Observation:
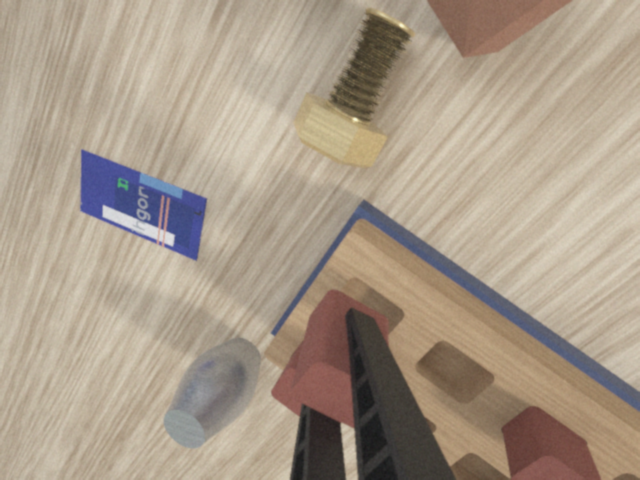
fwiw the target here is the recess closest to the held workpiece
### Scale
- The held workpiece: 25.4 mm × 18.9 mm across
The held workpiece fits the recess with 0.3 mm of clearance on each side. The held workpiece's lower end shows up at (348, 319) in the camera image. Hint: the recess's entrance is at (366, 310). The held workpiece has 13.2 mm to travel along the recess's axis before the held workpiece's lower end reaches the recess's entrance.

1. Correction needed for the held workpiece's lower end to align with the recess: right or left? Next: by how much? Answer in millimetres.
5.2 mm right

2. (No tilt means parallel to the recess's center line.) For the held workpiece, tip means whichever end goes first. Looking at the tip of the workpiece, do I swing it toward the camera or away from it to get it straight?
Away

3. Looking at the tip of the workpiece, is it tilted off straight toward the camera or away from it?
Toward

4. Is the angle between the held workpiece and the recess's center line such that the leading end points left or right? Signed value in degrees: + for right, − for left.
-11

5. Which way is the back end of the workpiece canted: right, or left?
It's canted right.

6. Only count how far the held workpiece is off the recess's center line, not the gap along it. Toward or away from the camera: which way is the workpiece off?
Toward the camera
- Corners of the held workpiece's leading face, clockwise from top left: (331, 286), (391, 319), (363, 350), (306, 319)
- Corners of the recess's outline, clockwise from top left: (353, 274), (408, 313), (379, 345), (327, 307)
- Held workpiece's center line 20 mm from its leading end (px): (343, 360)
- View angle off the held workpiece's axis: 41°
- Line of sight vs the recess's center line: 32°
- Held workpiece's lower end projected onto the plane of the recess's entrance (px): (355, 302)
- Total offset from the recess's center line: 5.3 mm
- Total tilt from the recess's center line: 12°
